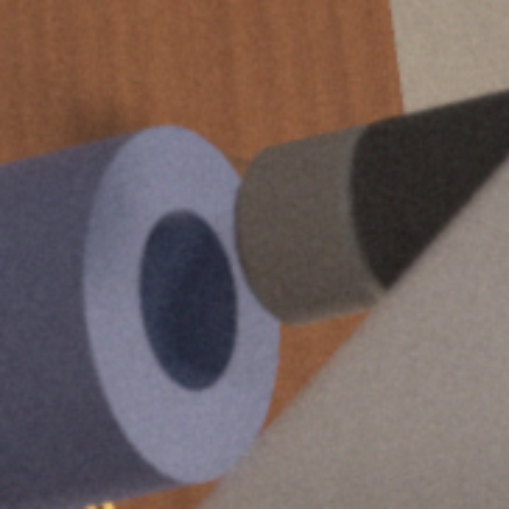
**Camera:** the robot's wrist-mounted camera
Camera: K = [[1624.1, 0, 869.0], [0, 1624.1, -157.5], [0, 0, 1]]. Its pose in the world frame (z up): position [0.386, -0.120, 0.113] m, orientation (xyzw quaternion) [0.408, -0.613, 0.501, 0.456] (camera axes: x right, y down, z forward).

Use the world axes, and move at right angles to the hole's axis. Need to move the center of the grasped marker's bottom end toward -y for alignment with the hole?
Yes

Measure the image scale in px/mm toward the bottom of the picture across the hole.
13.5

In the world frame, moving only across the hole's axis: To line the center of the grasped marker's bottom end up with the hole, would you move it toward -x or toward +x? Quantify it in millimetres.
4 mm -x

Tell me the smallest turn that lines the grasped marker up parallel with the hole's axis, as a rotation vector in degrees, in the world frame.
[0, 0, 0]

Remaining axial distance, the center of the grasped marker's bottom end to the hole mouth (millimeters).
9 mm

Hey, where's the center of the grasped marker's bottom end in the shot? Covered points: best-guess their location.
(273, 238)

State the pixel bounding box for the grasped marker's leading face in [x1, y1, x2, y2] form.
[233, 162, 310, 315]

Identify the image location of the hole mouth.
(191, 298)

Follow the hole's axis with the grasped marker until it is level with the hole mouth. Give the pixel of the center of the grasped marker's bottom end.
(152, 266)

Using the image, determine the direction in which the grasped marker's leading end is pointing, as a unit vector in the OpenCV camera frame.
[-0.97, 0.24, 0.08]

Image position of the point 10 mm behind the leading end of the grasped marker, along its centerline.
(403, 207)

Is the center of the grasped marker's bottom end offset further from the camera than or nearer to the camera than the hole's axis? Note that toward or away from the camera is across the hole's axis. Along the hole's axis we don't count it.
Nearer

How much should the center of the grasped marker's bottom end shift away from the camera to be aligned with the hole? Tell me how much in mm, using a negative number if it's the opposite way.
5

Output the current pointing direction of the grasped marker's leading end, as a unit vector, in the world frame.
[0.00, 0.00, -1.00]

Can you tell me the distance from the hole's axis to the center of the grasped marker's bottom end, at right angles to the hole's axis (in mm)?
5
